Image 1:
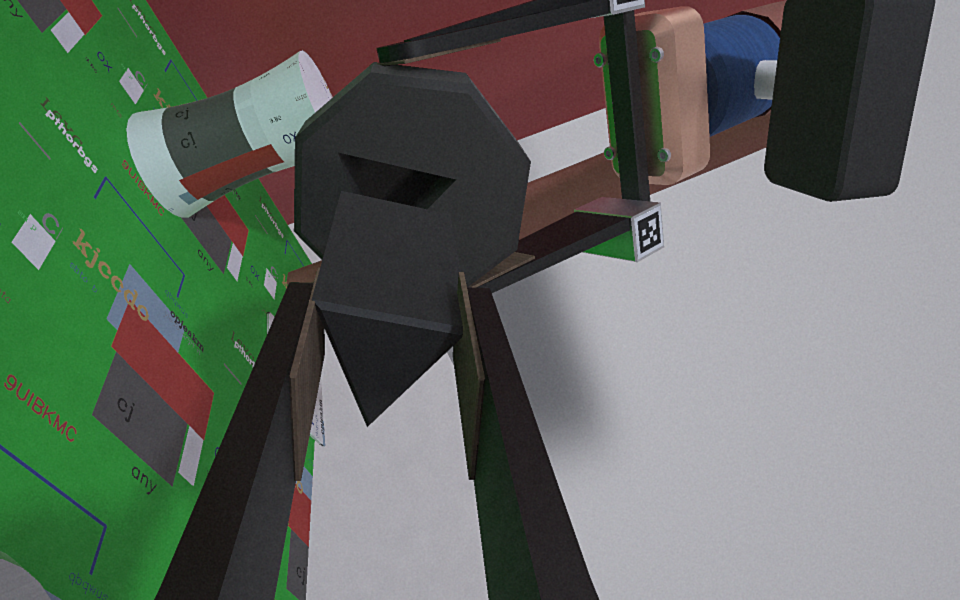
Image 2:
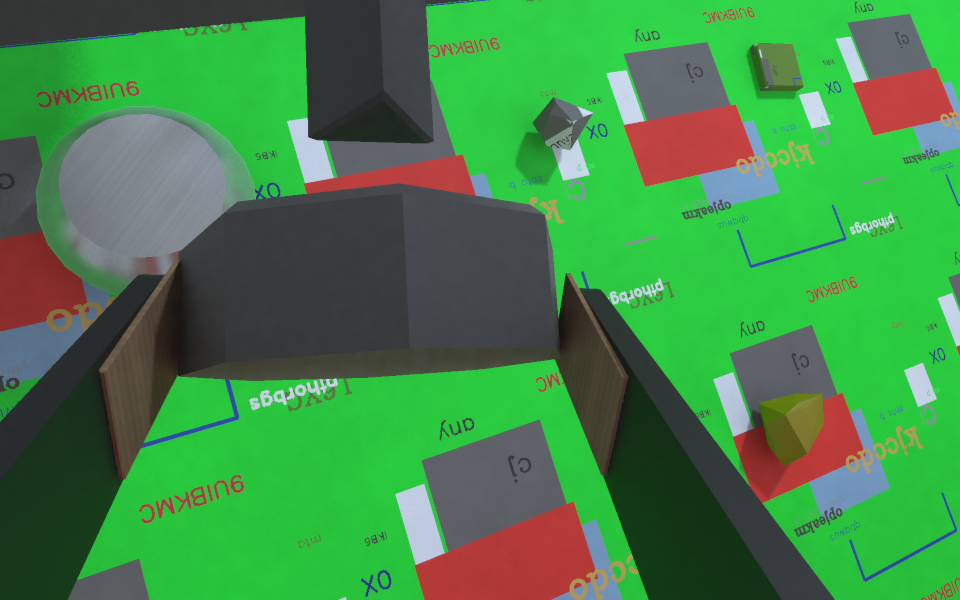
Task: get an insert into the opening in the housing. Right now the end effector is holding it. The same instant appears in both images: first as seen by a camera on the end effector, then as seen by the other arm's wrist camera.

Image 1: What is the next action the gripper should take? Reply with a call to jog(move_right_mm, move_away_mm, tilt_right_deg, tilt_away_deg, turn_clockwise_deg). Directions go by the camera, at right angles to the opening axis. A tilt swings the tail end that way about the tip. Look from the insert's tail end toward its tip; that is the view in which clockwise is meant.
jog(-0.2, -0.5, 0, 0, 0)
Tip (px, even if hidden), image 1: (390, 230)
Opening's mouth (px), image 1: (391, 198)
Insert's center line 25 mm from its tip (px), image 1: (388, 274)
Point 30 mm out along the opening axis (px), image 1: (388, 239)
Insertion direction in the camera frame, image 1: [-0.10, -0.43, 0.90]
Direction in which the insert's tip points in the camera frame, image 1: [-0.10, -0.44, 0.89]
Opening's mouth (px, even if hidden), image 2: (383, 246)
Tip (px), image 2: (376, 129)
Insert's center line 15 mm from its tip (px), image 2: (372, 55)
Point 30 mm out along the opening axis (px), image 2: (377, 94)
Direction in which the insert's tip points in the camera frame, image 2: [0.07, 0.99, -0.15]
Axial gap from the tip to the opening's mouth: 22.8 mm
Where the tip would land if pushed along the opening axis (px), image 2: (381, 246)
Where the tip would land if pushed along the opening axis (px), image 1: (391, 200)

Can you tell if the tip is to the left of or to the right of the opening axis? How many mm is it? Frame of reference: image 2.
0.5 mm left

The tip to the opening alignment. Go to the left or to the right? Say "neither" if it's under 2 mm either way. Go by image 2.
neither
